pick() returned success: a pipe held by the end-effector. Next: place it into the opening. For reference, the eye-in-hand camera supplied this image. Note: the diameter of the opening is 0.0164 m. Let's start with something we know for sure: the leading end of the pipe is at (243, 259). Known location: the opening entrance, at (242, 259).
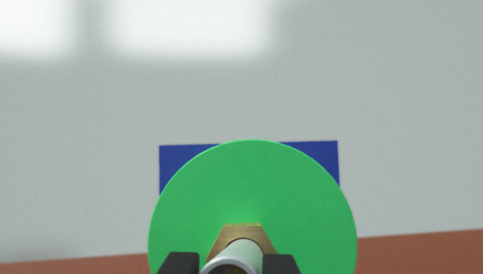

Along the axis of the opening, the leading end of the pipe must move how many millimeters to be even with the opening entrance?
Can't tell exactly when looking along the axis: probably 0 to 5 mm. A side view would settle it.
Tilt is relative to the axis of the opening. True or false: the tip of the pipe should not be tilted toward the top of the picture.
False
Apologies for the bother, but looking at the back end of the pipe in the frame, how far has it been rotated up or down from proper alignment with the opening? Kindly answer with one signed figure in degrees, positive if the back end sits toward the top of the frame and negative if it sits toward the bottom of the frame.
+6°
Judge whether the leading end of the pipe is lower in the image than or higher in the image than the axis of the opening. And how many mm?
Higher, 0.3 mm
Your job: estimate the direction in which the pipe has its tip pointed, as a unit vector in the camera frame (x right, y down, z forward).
[0.06, 0.19, 0.98]
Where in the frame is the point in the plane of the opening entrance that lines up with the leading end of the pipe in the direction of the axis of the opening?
(243, 258)
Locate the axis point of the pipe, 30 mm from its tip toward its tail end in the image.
(238, 270)
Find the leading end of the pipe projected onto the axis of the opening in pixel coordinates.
(242, 260)
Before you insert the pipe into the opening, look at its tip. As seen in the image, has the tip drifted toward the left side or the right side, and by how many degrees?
The right side, 3 degrees
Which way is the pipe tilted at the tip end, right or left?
Right
